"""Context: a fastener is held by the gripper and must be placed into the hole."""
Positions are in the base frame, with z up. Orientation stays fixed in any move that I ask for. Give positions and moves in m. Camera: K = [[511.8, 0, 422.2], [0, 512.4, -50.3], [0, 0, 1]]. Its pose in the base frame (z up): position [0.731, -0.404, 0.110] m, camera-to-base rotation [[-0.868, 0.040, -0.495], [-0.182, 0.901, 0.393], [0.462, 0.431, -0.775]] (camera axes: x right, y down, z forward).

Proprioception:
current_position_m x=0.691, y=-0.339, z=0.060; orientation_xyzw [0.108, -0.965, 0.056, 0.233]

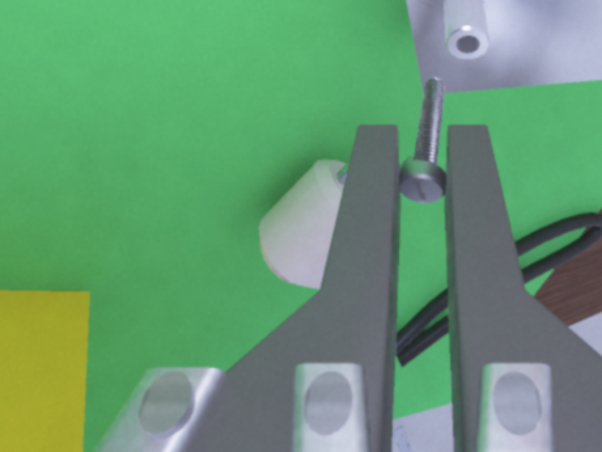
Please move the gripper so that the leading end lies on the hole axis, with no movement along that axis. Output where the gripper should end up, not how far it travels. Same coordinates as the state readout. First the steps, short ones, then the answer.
Now at x=0.691, y=-0.339, z=0.060
Move by x=-0.006, y=-0.001, z=0.003
x: 0.691 - 0.006 = 0.685
y: -0.339 - 0.001 = -0.340
z: 0.060 + 0.003 = 0.063
So: x=0.685, y=-0.340, z=0.063

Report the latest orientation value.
[0.108, -0.965, 0.056, 0.233]
